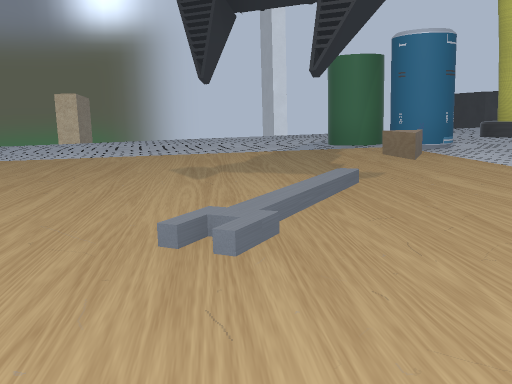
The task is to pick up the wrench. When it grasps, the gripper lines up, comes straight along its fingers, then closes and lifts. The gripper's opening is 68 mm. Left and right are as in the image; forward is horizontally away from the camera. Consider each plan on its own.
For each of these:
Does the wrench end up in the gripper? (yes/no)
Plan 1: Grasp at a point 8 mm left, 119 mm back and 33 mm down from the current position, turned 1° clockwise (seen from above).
no
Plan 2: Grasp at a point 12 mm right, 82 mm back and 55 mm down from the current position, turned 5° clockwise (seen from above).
yes
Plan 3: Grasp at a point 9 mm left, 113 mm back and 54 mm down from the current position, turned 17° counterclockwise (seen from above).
no
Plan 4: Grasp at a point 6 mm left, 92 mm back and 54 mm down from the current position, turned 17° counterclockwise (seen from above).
no
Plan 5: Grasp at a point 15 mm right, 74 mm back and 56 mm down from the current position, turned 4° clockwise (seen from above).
yes
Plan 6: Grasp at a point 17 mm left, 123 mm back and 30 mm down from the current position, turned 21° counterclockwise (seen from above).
no
